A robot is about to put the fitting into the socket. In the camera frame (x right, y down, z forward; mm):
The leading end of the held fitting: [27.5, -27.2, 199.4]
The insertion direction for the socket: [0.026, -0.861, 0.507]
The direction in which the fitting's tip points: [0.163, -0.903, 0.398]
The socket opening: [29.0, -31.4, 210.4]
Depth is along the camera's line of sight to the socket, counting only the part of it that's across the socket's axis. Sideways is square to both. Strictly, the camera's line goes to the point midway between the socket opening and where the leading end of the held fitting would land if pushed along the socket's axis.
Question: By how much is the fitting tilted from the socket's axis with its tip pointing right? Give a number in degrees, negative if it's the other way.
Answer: 9
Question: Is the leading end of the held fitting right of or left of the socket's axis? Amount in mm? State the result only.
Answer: 0 mm
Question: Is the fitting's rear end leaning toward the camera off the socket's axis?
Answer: No
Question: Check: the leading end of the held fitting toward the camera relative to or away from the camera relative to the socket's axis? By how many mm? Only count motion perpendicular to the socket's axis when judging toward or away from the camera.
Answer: Toward, 8 mm
